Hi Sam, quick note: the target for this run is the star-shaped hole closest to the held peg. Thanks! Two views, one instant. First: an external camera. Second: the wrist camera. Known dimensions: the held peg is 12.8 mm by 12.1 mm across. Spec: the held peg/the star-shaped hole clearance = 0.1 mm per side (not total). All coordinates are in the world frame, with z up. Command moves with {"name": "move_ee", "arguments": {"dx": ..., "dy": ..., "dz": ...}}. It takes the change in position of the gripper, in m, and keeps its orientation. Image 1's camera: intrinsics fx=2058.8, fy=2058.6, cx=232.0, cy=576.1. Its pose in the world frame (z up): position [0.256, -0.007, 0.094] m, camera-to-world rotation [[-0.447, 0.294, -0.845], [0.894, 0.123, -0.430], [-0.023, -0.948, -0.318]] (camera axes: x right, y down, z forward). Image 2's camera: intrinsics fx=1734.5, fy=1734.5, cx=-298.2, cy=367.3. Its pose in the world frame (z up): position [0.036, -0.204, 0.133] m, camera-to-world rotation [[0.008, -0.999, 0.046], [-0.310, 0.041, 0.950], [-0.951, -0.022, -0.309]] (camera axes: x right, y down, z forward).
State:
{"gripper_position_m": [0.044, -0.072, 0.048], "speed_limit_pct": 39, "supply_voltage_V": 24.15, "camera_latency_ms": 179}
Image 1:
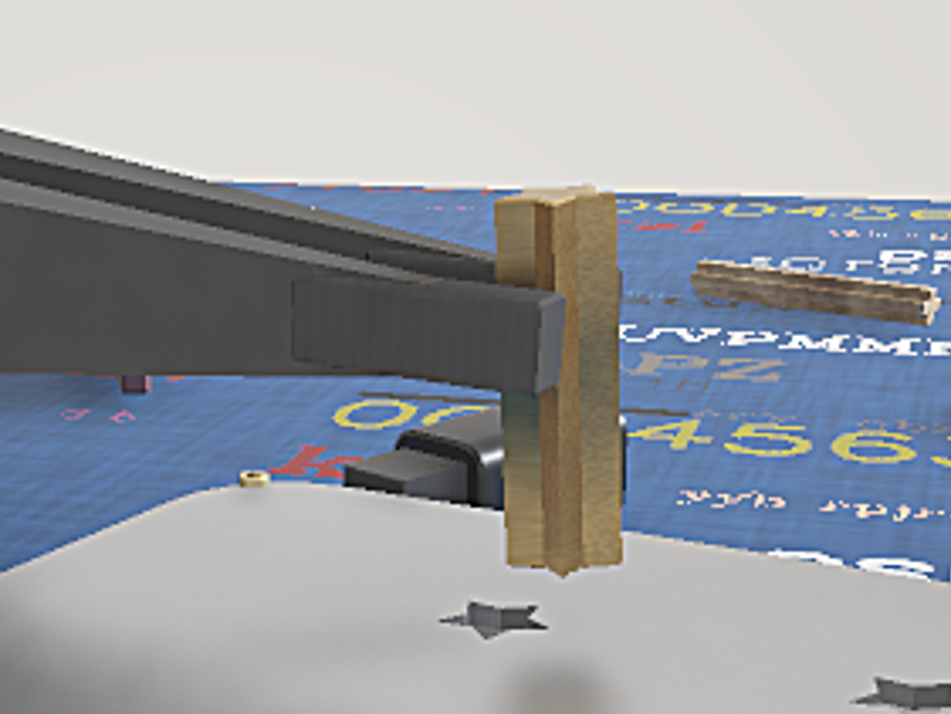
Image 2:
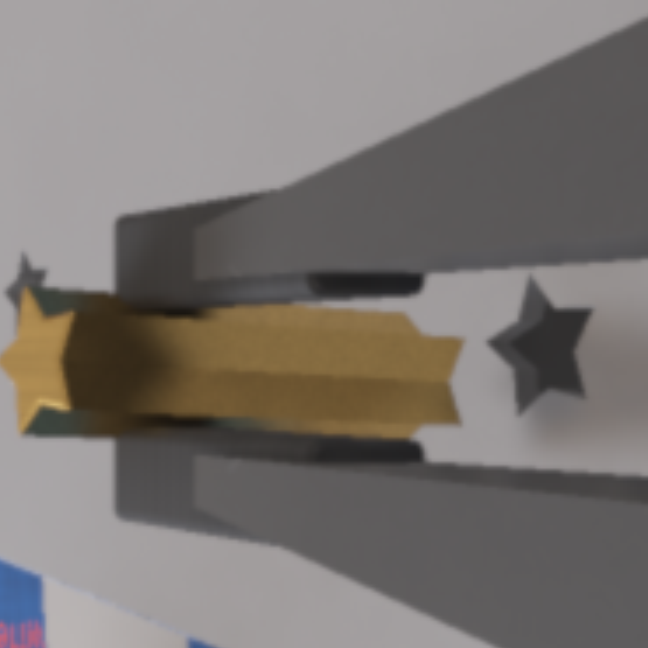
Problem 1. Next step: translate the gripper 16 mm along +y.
{"name": "move_ee", "arguments": {"dx": 0.000, "dy": 0.016, "dz": 0.000}}
